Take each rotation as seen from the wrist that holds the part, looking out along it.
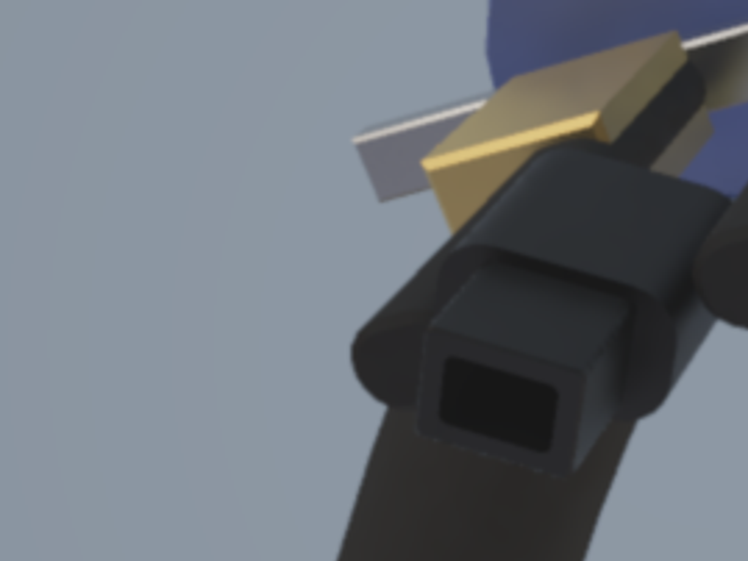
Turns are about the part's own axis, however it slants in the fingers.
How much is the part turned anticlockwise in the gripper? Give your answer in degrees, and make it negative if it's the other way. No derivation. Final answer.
30
